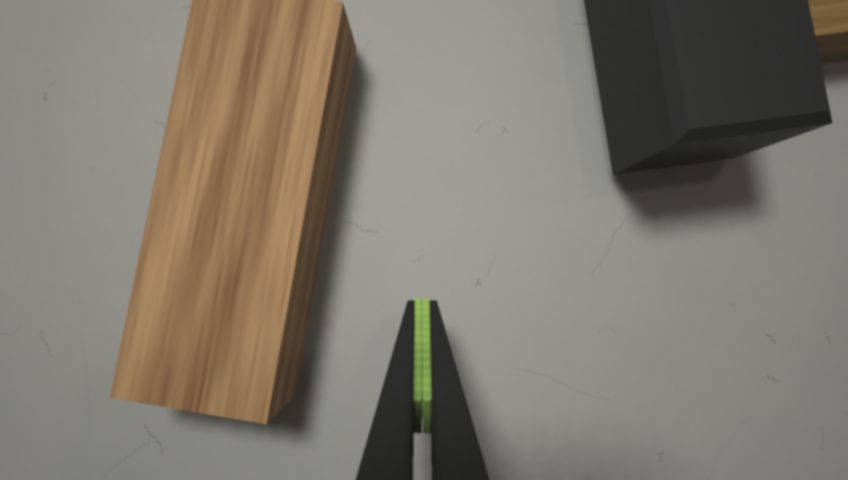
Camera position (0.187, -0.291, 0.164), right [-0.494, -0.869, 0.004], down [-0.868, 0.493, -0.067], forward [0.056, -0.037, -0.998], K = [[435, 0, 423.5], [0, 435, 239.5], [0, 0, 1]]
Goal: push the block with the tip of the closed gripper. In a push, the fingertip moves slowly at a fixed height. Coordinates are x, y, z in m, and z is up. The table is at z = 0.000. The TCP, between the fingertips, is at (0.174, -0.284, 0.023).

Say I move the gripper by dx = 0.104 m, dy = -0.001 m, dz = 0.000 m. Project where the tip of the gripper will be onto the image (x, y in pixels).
(271, 40)

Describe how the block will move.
It slides, and turns counterclockwise by about 20° (seen from above).

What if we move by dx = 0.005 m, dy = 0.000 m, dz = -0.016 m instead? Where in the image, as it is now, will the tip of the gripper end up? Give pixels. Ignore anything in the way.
(414, 296)
